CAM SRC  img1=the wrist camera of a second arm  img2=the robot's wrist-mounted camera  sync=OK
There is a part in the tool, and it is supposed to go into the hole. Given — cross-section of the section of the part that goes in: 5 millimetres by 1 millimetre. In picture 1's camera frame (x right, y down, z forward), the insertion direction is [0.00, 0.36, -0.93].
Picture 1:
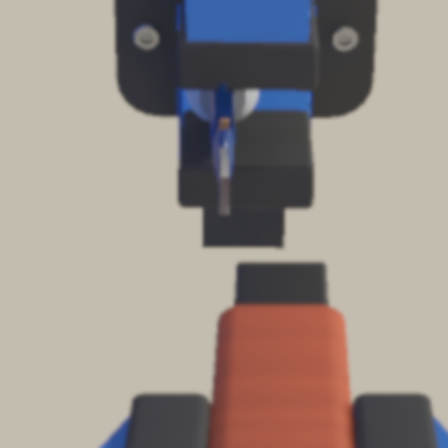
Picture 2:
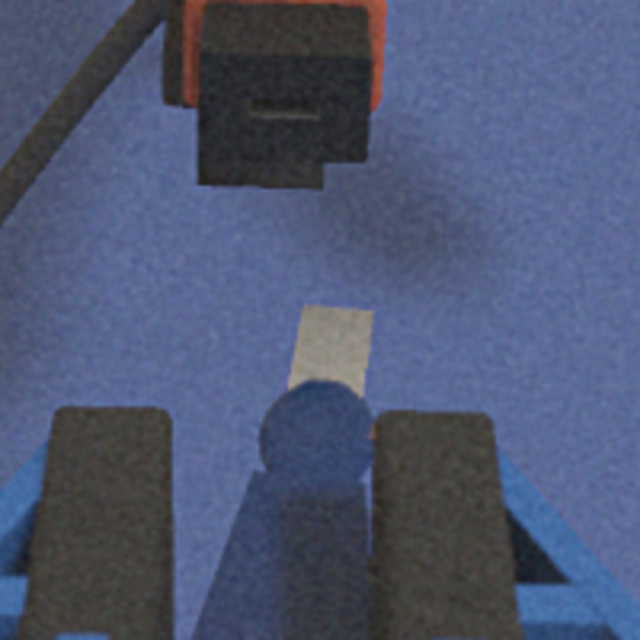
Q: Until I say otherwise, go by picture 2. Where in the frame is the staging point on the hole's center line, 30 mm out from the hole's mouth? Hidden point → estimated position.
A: (283, 353)
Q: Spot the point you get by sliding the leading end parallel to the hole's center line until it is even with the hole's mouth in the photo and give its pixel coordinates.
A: (333, 183)
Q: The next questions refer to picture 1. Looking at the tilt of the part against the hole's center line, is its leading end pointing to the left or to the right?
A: right
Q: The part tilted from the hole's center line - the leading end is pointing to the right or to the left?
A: right
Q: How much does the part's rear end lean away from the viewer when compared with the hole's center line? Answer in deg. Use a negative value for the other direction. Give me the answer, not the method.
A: 7
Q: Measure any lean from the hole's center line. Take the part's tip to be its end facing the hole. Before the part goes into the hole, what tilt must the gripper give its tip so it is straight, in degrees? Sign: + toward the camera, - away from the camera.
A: -7°
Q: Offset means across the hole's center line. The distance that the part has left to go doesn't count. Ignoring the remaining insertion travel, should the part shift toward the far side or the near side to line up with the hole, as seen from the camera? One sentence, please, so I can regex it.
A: It should shift toward the far side.
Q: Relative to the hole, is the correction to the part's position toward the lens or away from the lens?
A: Away from the lens
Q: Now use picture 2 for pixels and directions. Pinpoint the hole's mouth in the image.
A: (284, 108)
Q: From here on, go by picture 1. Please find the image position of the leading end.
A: (224, 196)
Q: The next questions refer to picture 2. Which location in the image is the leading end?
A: (338, 313)
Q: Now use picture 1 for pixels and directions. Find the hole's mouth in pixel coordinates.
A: (281, 315)
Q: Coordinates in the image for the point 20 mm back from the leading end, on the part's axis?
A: (223, 131)
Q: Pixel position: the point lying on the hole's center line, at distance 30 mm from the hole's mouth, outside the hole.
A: (281, 167)
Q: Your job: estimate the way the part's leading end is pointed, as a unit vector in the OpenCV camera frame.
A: [0.05, 0.24, -0.97]
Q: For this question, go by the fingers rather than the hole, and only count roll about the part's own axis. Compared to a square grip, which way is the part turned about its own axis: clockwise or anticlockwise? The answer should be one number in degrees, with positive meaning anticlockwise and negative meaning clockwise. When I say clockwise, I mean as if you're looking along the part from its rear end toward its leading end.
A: 0
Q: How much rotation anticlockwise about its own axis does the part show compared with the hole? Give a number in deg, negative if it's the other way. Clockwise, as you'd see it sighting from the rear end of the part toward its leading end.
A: 1
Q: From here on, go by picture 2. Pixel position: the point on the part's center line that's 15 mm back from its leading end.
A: (313, 464)
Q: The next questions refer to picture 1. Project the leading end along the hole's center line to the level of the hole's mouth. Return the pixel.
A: (218, 282)
